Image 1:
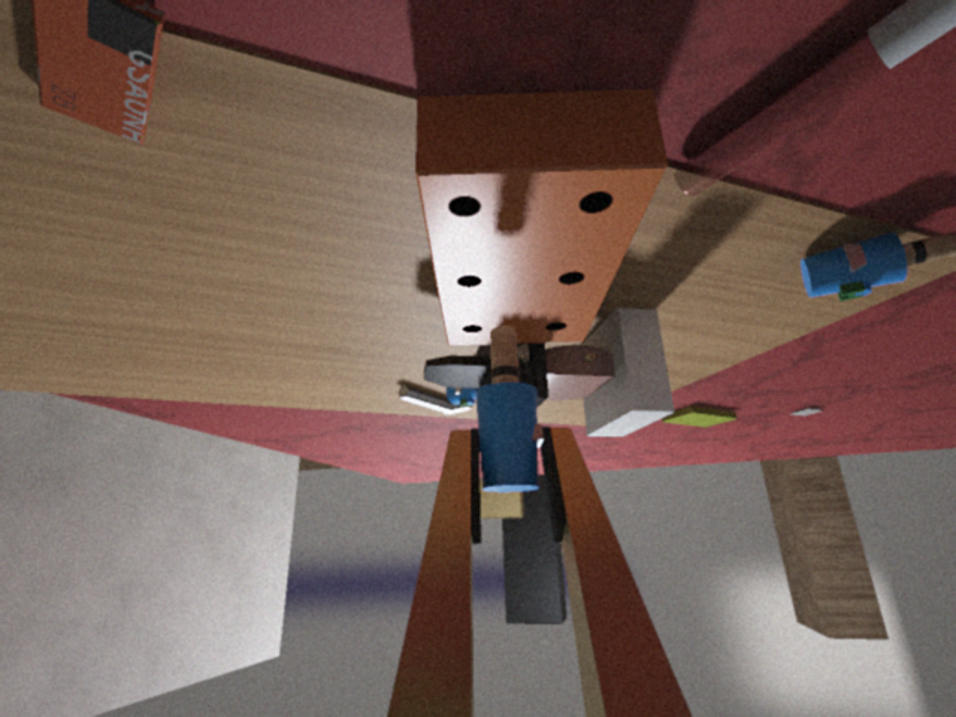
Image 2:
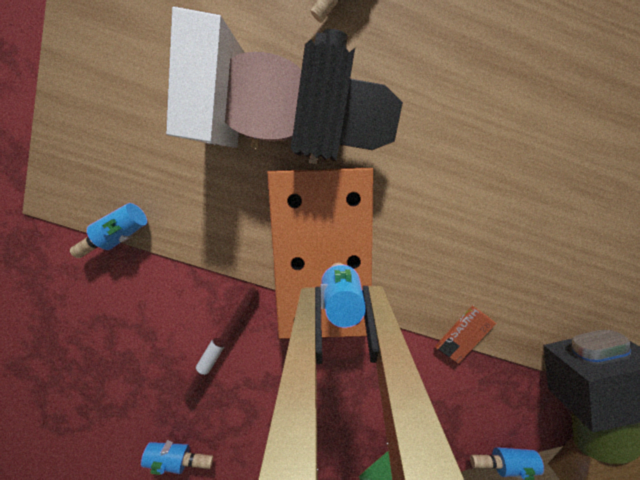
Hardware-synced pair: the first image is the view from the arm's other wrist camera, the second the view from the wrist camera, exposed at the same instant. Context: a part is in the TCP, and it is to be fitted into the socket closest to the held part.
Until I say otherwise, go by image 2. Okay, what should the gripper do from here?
Shift the part 8.8 mm to the right and 3.4 mm further from the camera. Then slide it straight in.
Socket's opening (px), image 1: x=469, y=281
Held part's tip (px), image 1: x=503, y=331
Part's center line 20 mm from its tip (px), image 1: x=506, y=398
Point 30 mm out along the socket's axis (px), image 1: x=471, y=377
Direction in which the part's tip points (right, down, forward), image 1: [-0.02, -0.93, 0.36]
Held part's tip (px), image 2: x=338, y=269
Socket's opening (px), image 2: x=353, y=262
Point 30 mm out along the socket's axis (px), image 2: x=360, y=281
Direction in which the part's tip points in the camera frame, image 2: [0.00, -0.24, 0.97]
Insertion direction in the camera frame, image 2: [0.00, -0.24, 0.97]
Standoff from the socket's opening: 15.9 mm
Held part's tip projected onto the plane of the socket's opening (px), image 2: x=336, y=260
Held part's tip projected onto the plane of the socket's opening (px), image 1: x=500, y=282
